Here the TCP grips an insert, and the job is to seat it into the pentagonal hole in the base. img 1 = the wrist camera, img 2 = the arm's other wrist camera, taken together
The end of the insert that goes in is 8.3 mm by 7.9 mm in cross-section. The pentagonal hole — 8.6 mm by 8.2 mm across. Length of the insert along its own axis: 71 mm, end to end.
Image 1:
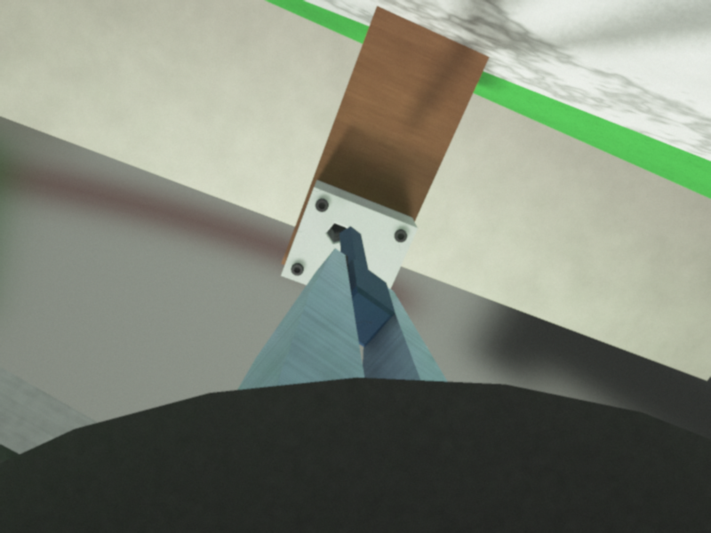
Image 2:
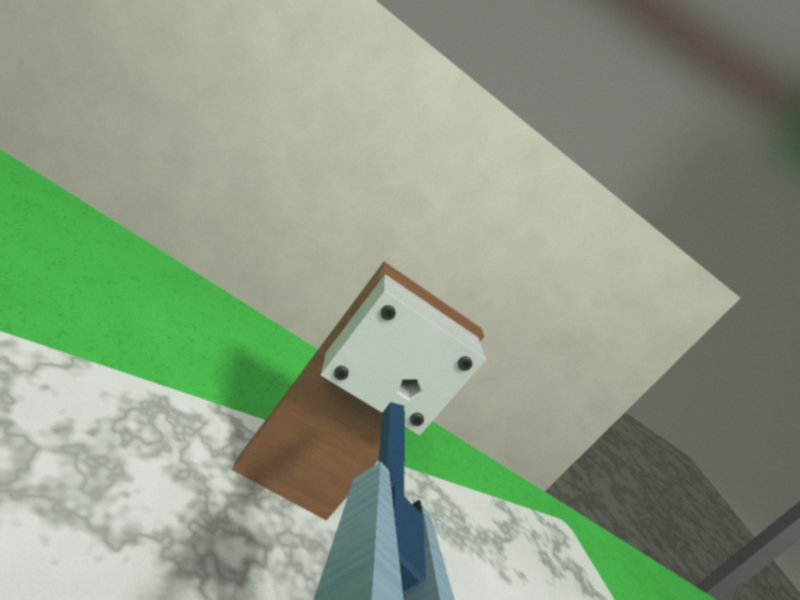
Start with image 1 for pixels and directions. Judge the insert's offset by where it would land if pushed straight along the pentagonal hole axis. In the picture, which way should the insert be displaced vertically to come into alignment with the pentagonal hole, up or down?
Down
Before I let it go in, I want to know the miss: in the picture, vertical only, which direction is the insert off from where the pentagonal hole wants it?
Up
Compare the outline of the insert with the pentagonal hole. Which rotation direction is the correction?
Counterclockwise
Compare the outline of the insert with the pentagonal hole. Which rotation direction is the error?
Clockwise
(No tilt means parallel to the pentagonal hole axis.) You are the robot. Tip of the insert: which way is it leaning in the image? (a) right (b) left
b
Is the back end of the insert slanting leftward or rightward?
It slants rightward.
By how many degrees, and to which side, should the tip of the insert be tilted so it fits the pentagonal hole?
2.0° to the right
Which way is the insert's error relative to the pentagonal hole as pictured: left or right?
Right
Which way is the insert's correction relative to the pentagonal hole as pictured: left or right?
Left
